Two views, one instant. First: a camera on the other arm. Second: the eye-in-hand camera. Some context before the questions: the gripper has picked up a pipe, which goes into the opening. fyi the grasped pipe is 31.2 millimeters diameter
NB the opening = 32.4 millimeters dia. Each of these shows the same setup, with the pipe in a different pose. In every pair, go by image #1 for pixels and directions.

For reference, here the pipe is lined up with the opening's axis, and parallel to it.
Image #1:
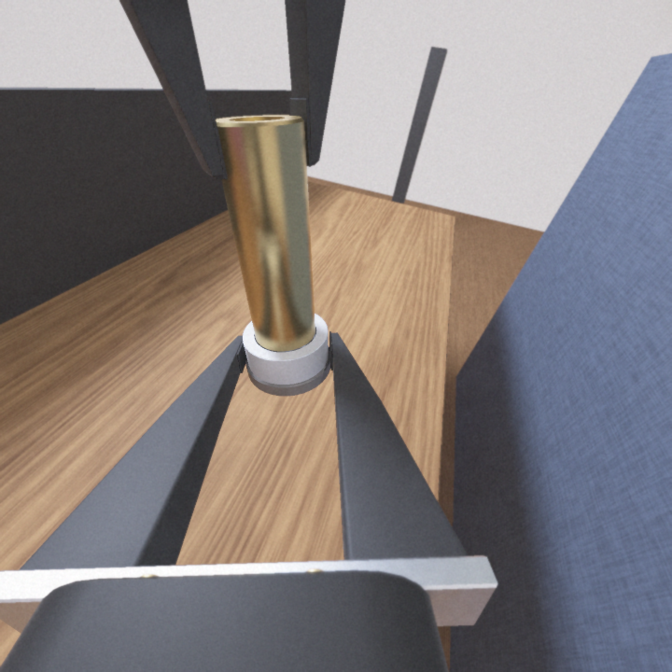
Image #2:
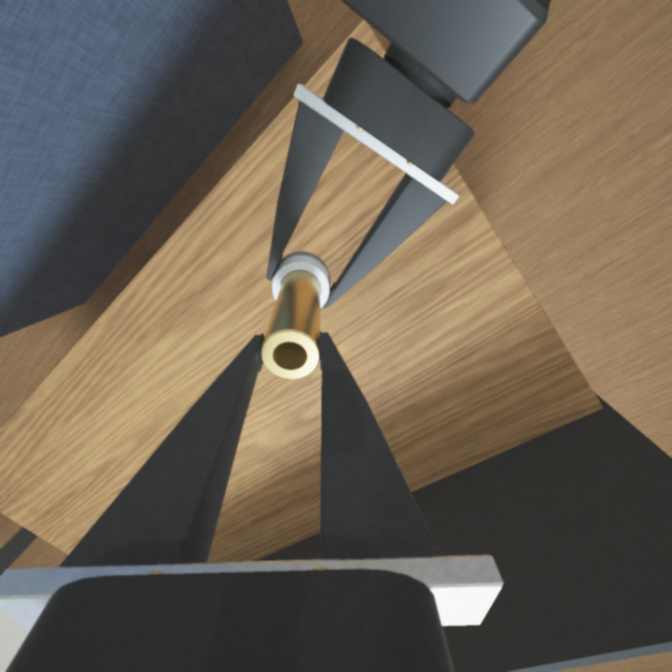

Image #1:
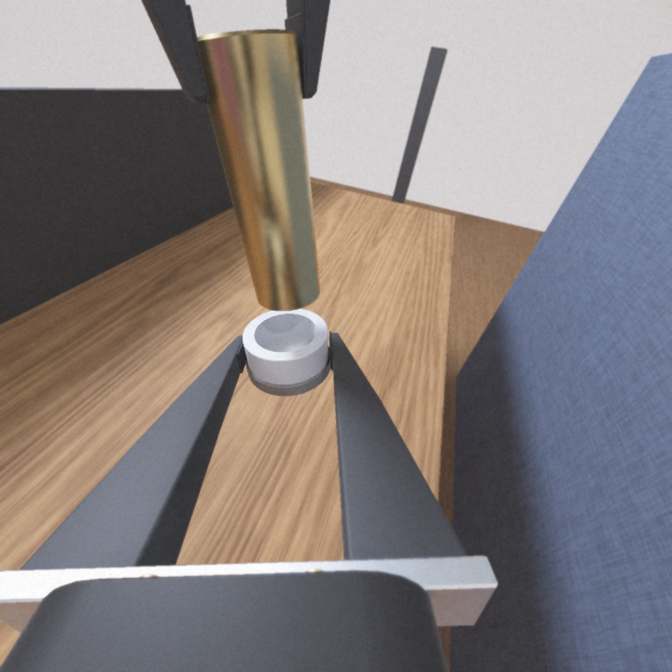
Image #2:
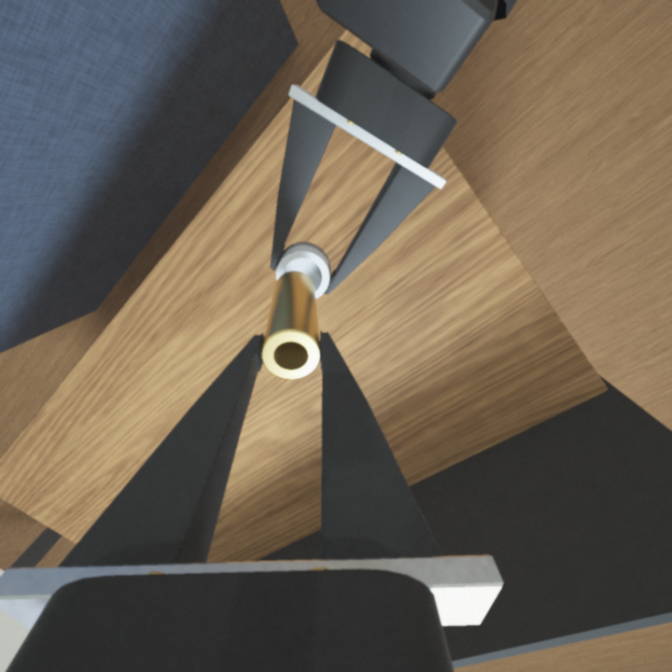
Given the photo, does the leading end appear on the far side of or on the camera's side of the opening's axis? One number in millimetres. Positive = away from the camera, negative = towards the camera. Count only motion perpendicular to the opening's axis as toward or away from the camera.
+4.3
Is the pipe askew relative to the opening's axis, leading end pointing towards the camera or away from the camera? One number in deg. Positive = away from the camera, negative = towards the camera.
+1

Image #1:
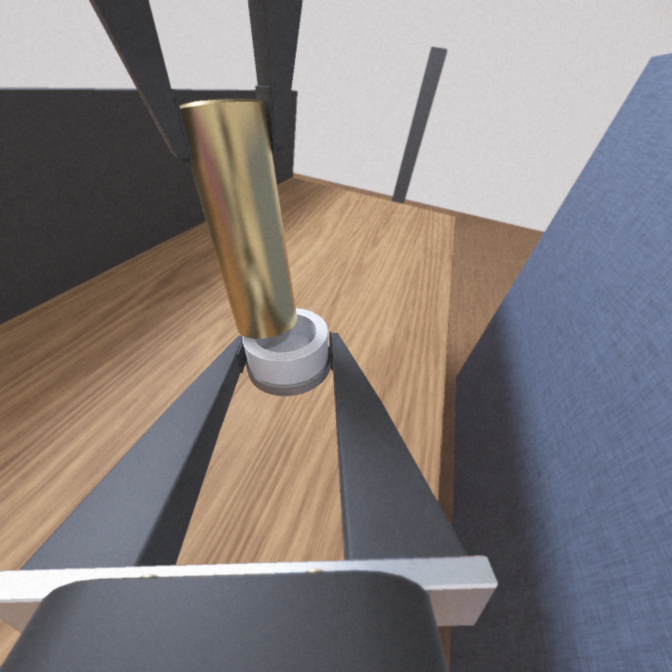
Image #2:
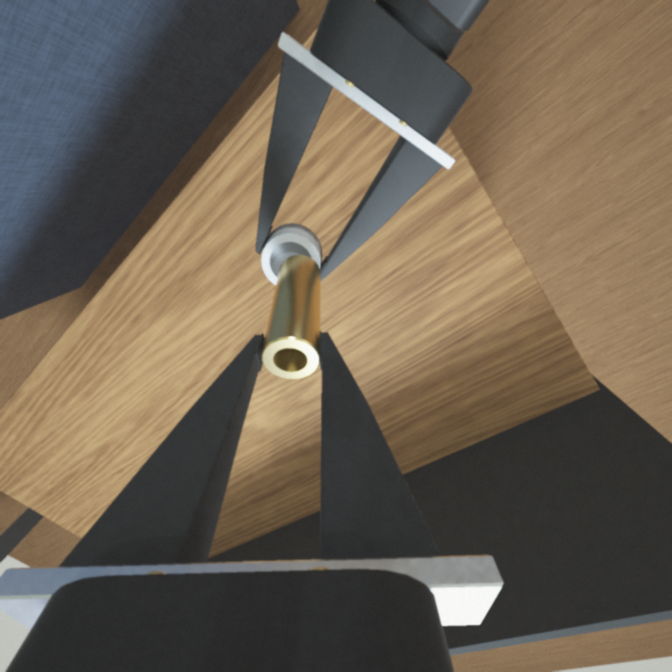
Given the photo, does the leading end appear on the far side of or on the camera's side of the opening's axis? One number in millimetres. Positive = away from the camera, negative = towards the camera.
+4.2
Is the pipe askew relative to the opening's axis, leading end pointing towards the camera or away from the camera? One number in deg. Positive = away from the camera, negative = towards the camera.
-7

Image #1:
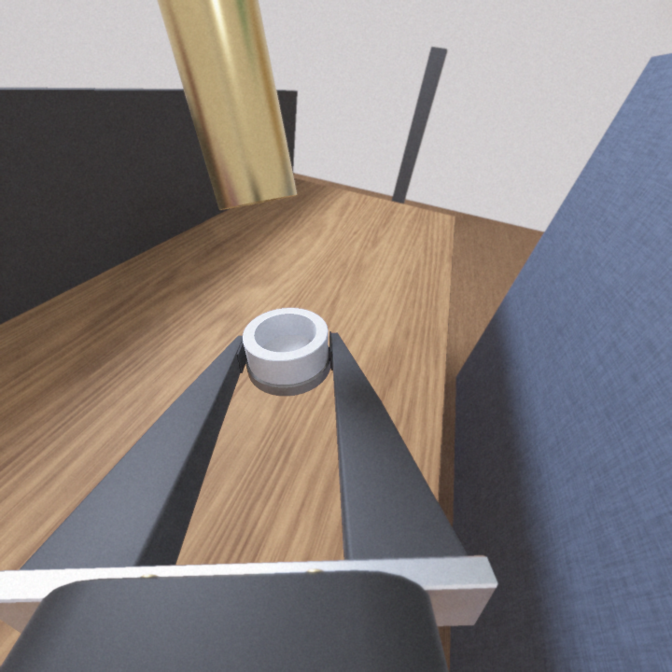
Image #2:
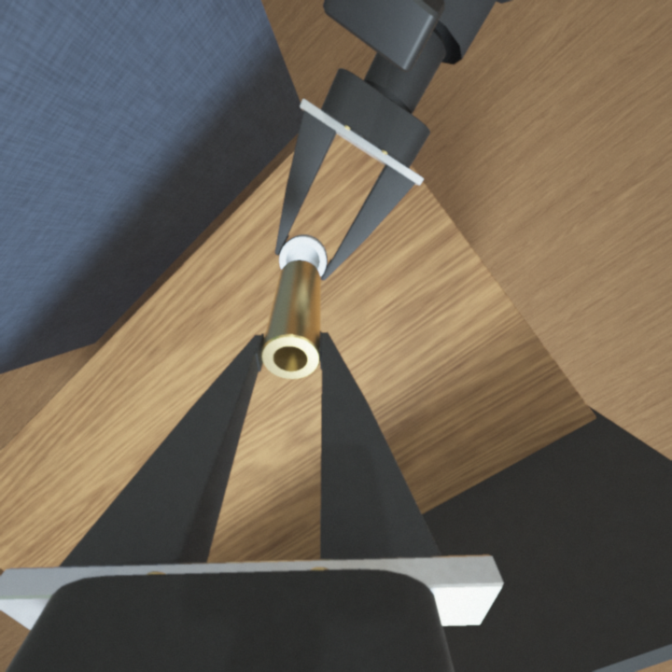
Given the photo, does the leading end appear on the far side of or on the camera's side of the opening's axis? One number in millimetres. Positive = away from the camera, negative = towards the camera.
+4.3
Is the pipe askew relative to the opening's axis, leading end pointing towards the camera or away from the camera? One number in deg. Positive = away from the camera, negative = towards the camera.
-16
